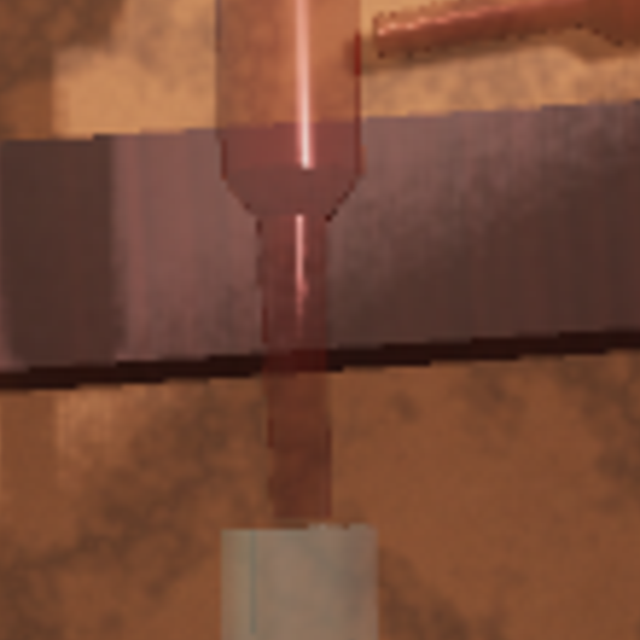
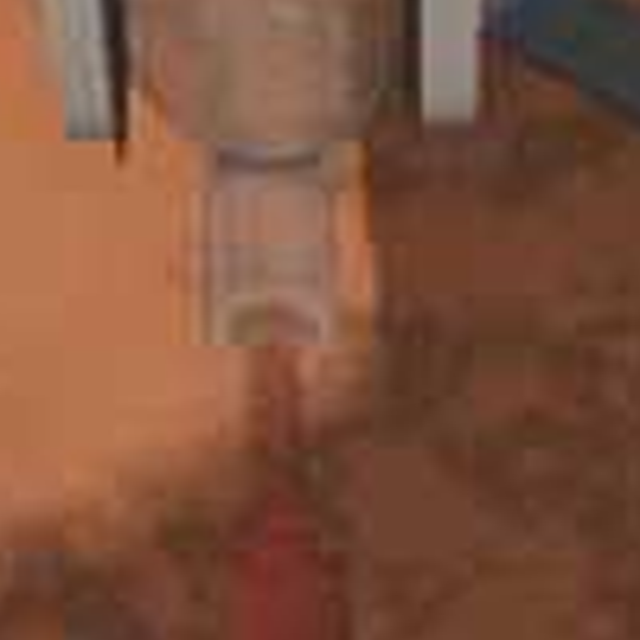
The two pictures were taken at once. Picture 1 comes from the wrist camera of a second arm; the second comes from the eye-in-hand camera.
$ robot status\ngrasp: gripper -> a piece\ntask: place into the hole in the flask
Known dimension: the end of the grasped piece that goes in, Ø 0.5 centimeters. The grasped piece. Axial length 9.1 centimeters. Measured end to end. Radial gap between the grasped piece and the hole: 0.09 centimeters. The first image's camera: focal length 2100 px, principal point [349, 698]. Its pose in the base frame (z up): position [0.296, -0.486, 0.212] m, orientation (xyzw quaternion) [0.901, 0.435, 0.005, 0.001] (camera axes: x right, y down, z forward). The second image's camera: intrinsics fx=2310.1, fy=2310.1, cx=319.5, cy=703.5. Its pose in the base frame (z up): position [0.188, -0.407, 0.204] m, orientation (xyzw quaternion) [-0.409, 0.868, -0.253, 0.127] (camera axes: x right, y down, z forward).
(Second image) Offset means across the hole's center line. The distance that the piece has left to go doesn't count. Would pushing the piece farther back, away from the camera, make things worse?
Yes
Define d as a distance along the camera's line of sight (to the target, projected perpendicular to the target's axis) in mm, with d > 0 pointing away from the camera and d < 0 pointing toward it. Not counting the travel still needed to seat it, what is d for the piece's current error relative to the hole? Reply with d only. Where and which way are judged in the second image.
2.4
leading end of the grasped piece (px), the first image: [301, 518]
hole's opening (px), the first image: [299, 528]
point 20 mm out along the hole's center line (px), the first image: [293, 231]
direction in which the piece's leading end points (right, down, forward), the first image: [0.03, 1.00, 0.08]
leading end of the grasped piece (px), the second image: [271, 361]
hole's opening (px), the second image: [272, 333]
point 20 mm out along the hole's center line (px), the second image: [277, 522]
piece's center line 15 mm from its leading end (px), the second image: [277, 502]
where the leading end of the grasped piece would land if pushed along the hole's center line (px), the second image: [271, 355]
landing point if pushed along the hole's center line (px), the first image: [301, 528]
